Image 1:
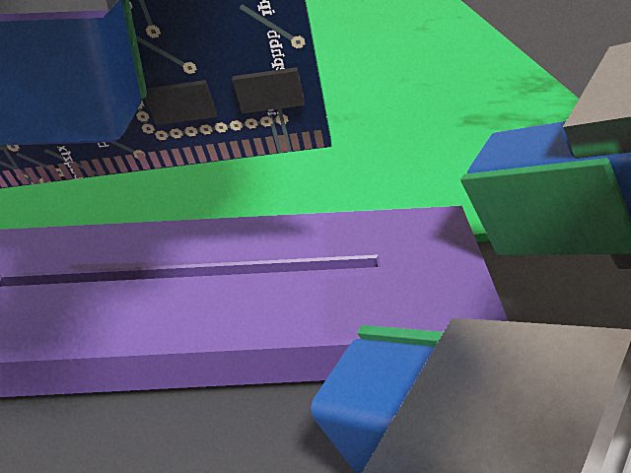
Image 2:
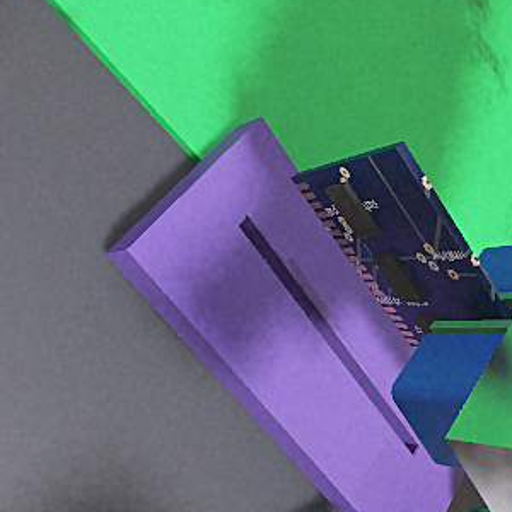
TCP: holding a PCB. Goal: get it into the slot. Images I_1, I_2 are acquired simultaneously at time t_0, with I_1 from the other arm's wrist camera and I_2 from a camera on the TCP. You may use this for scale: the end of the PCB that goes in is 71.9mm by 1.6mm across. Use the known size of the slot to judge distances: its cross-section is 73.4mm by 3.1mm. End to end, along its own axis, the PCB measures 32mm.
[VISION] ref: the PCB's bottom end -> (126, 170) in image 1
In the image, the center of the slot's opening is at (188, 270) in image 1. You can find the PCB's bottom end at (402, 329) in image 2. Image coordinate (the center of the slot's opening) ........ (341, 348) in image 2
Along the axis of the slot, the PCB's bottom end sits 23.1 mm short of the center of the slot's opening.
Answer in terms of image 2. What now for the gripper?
Tilt the PCB's tail end 4.5 degrees toward the top of the picture and 14.3 degrees to the far side, pivoting on its leading end. Twist it 2.9 degrees counterclockwise, as seen from its tail end. Move the PCB 4.1 mm toward the bottom of the picture and 5.9 mm to the far side. Then push it straight in.
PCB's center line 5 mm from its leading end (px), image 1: (115, 148)
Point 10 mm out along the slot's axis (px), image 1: (180, 227)
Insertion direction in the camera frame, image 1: [0.04, 0.82, 0.57]
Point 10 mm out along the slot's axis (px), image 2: (373, 349)
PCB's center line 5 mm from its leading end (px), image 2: (418, 331)
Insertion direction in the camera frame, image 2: [-0.70, 0.03, 0.72]
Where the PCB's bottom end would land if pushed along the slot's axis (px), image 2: (321, 329)
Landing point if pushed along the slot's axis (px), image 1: (150, 275)
